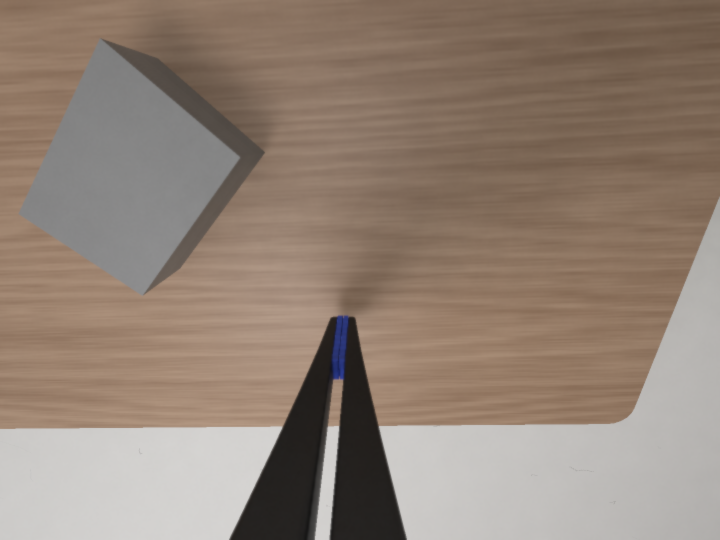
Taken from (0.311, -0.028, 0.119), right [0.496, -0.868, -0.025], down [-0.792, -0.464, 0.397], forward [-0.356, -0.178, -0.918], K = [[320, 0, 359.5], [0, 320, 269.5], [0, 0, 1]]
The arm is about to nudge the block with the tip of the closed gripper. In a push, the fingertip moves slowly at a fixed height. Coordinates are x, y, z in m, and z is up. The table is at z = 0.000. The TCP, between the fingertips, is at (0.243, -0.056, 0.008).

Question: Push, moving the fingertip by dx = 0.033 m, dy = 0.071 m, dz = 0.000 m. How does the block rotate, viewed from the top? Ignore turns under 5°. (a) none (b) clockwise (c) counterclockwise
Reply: c

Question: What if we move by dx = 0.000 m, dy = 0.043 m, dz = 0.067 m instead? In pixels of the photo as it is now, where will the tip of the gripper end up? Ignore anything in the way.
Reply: (122, 421)

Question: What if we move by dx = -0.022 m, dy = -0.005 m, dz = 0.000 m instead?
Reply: (330, 366)

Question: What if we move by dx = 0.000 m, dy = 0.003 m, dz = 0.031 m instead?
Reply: (328, 374)
